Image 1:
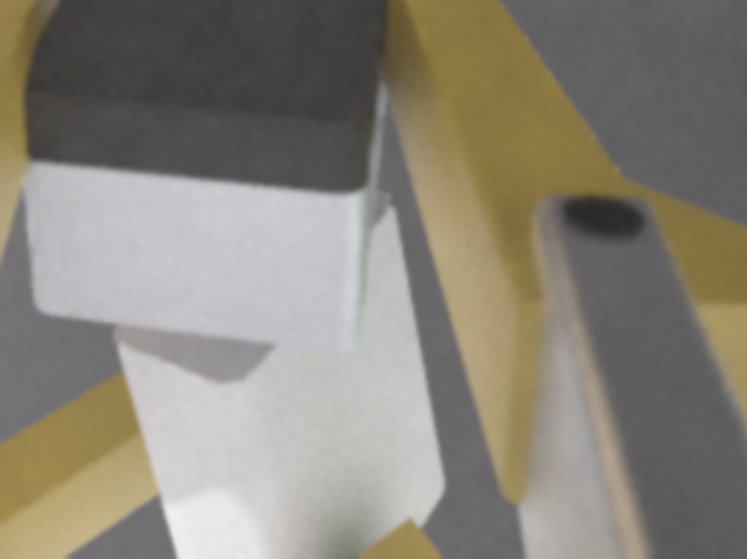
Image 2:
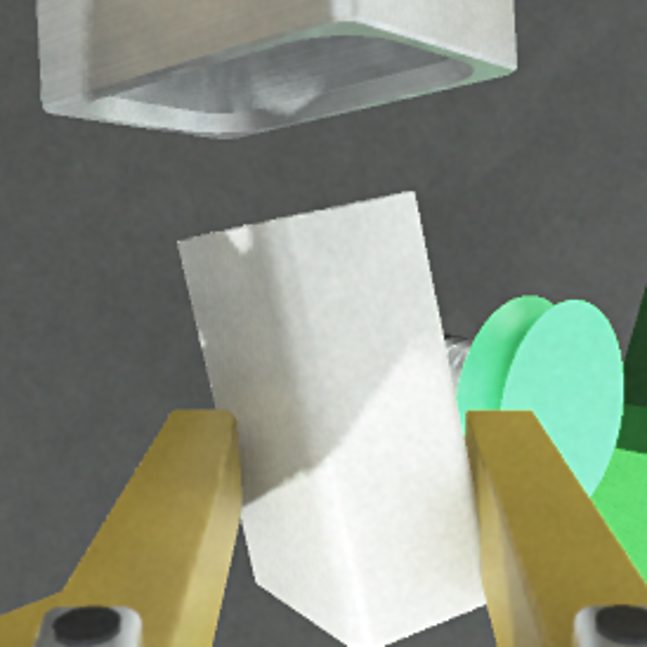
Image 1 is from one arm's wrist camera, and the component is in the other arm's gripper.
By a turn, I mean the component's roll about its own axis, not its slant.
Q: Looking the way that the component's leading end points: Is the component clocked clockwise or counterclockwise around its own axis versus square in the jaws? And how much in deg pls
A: Clockwise, 25 degrees

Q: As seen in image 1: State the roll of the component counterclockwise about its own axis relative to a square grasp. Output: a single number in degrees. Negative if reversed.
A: 25

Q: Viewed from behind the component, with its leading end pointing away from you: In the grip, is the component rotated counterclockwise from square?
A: No
